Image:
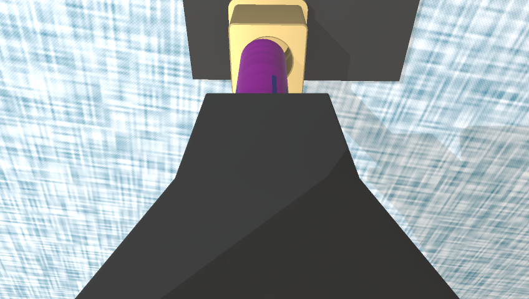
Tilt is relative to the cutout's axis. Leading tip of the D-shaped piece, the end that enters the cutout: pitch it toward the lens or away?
Away
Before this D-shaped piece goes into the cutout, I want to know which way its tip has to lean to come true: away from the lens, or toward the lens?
Away from the lens
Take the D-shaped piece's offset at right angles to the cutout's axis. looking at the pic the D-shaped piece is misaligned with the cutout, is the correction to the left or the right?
to the right
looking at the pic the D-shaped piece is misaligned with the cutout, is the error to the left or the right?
to the left
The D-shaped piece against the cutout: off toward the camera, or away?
toward the camera
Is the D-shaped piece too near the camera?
Yes
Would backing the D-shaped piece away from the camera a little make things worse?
No
